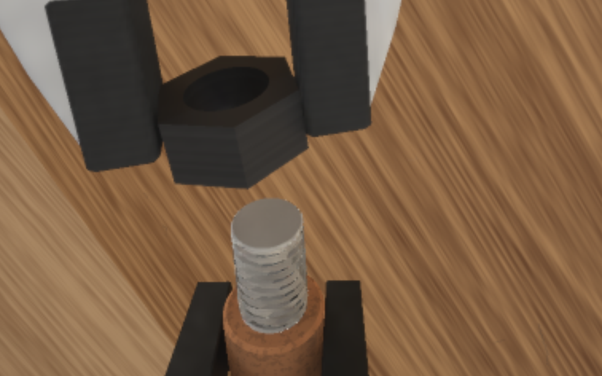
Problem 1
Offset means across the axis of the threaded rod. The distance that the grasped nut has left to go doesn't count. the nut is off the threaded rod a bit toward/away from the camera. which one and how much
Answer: away, 1 mm
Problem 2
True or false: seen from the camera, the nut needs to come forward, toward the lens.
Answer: True
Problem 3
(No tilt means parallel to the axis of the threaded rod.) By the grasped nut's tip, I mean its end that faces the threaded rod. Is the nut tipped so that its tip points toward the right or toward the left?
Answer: Its tip points toward the right.
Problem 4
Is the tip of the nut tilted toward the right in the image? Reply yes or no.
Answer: yes
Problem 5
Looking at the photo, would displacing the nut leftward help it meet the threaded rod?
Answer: No
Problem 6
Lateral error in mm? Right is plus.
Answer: -3 mm
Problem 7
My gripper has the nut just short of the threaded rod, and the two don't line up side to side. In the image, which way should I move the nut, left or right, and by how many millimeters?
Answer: Right, 3 mm
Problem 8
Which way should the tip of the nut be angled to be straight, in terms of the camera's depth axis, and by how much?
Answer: Away from the camera, 4°
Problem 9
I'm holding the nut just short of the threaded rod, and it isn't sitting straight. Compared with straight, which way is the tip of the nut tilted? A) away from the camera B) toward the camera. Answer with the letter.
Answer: B
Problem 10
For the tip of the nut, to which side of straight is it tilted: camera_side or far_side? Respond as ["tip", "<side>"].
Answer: ["tip", "camera_side"]
